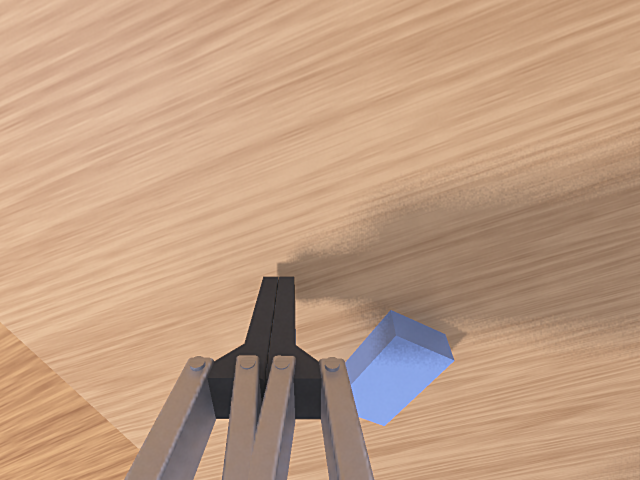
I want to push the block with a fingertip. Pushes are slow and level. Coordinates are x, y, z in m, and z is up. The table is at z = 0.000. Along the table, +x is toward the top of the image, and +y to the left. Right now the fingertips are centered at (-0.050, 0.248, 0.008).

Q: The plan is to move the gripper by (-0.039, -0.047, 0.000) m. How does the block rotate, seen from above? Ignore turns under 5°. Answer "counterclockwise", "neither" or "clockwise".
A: clockwise

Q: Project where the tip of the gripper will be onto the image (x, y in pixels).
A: (385, 361)
